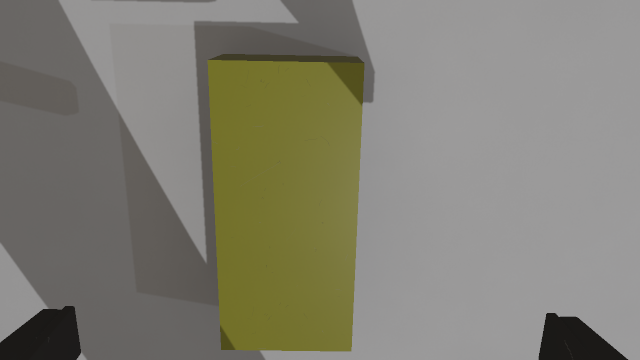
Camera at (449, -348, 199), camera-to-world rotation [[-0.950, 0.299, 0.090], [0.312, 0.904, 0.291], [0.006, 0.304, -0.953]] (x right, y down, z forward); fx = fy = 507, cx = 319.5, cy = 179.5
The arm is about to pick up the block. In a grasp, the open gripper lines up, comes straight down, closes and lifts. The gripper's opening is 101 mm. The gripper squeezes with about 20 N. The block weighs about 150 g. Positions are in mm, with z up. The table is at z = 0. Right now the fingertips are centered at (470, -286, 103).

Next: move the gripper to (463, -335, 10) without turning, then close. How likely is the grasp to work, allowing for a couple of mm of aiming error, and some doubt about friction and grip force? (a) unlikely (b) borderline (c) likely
c

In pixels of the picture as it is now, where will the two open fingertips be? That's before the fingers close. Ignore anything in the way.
(151, 62) and (429, 68)

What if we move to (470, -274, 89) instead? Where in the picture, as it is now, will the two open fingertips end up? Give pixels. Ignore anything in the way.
(125, 334) and (526, 340)

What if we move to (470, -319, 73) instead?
(74, 155) and (468, 162)
